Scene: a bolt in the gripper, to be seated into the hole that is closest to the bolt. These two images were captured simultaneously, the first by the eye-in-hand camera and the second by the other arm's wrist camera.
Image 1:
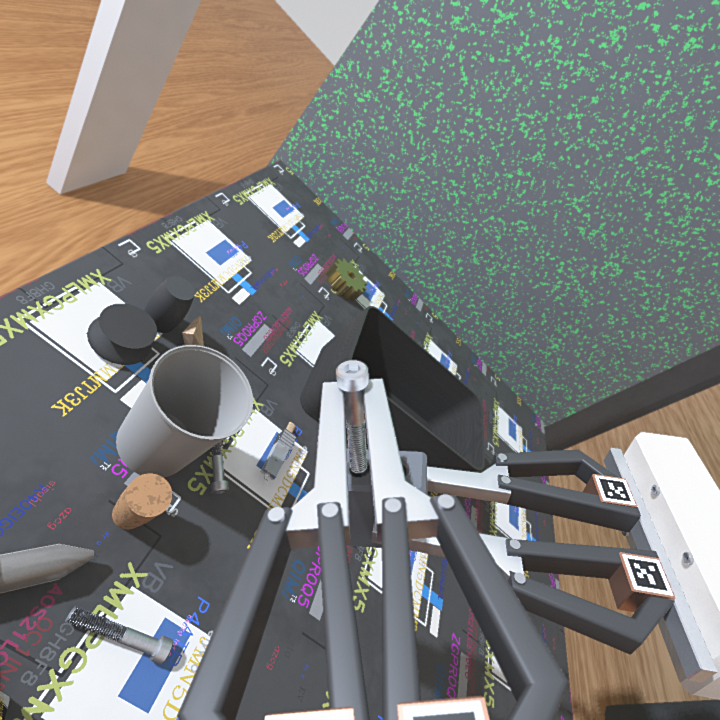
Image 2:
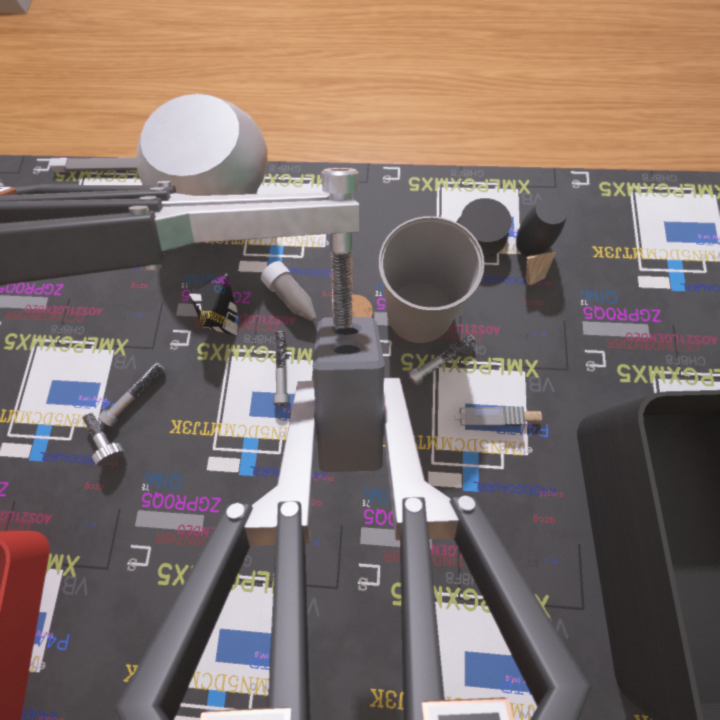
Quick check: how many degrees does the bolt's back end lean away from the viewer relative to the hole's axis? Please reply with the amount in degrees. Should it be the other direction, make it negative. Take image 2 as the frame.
-3
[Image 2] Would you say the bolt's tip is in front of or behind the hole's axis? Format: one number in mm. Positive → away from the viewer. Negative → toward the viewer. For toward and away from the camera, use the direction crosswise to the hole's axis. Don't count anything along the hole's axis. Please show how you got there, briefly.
Image 2: leading end at (342, 324), hole at (346, 328)
Image 1: leading end at (358, 466), hole at (359, 467)
Let g be the gap along the axis, d the offset away from image 2's camera, and s the offset to the right in image 2
s ≈ -1.5 mm
In image 2 it looks 1.6 mm out along the axis: 0.92 g + 0.38 d = 1.6
In image 1 it looks -0.2 mm across the axis (right is positive): -0.97 d + 0.26 s = -0.2
Solving: g = 1.8 mm, d = -0.2 mm
So: -0.2
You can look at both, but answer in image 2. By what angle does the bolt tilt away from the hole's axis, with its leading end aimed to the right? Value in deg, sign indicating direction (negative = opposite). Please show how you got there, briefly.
Leading end at (342, 324)
50 mm back along its center line: (340, 189)
If it were straight, that would be at (338, 188)
The difference has a component of 1.7 px to the right
At about 2.95 px/mm, that's 1.7 / 2.95 = 0.6 mm
Its back end leans asin(0.6 / 50) = 1° that way, so its leading end points to the left
So: -1
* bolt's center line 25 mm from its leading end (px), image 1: (355, 427)
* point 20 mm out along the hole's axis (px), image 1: (354, 436)
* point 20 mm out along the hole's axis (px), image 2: (345, 279)
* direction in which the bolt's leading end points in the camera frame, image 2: [0.00, 0.87, 0.50]
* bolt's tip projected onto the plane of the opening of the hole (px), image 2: (342, 328)
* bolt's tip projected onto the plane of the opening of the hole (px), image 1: (359, 469)
